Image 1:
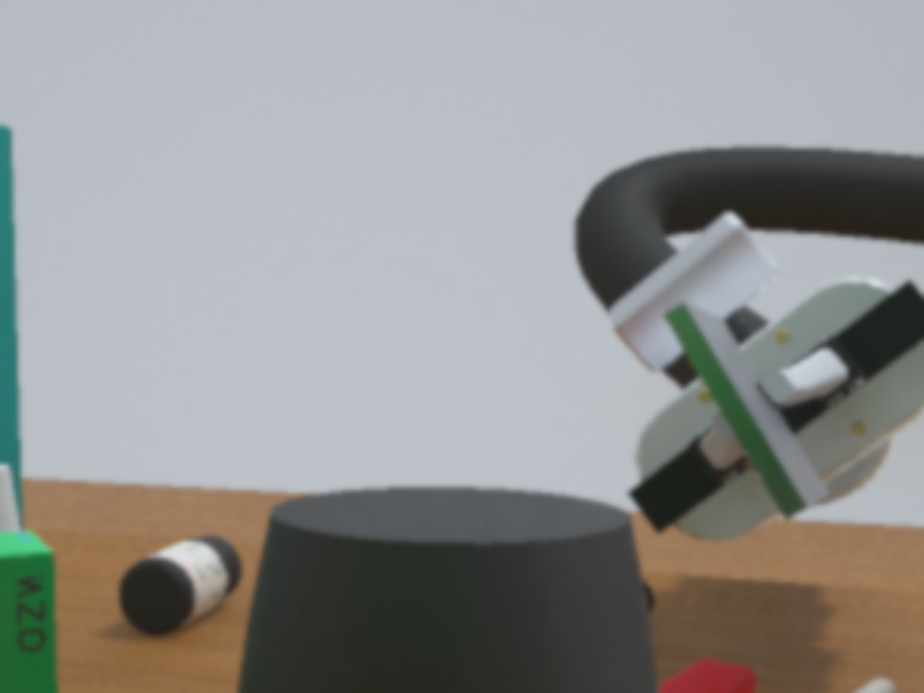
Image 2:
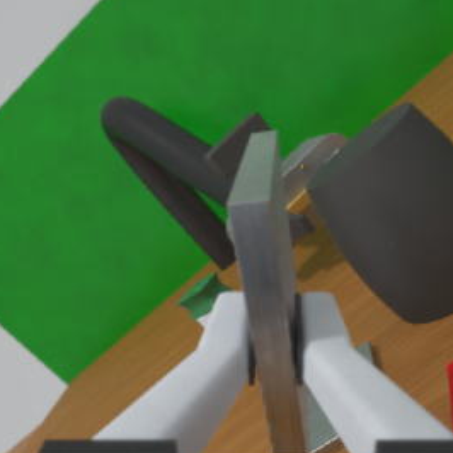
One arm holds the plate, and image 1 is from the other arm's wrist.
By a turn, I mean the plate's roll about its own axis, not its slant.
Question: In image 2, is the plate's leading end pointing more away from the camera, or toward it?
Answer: away

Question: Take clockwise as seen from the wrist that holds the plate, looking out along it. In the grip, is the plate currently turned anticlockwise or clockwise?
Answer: anticlockwise
